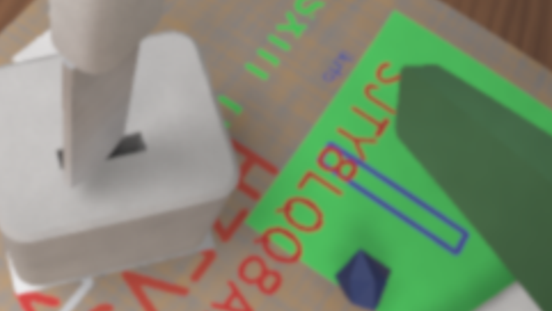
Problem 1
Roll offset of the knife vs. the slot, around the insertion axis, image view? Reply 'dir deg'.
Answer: ccw 34

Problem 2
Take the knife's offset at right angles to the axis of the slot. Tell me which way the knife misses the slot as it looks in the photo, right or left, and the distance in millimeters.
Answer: Left, 1.8 millimeters

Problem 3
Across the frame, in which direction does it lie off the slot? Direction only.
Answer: left

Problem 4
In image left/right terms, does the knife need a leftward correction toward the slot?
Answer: No

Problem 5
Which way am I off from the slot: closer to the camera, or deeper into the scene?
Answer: Closer to the camera.
